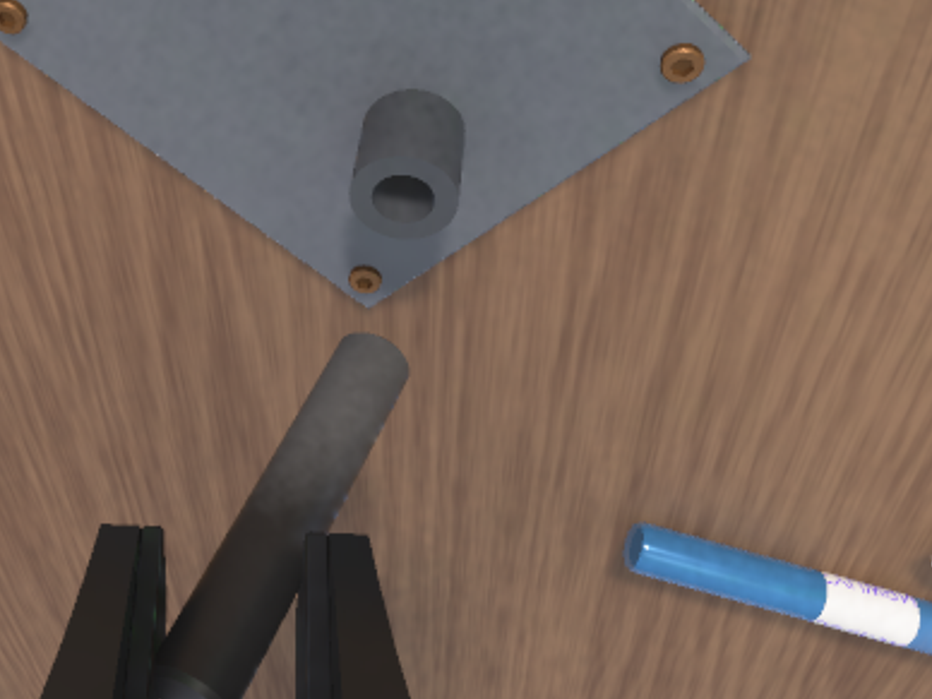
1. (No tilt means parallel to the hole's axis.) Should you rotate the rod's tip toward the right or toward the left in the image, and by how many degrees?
Toward the left, 16°
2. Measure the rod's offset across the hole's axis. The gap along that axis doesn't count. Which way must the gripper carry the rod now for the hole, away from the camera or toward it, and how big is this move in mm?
Away from the camera, 7.3 mm.
